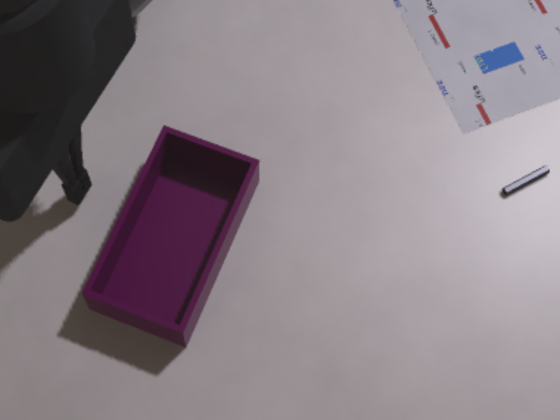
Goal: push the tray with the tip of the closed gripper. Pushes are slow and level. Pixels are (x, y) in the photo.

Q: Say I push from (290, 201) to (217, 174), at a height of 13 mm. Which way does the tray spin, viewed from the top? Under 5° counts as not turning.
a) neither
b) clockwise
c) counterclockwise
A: c
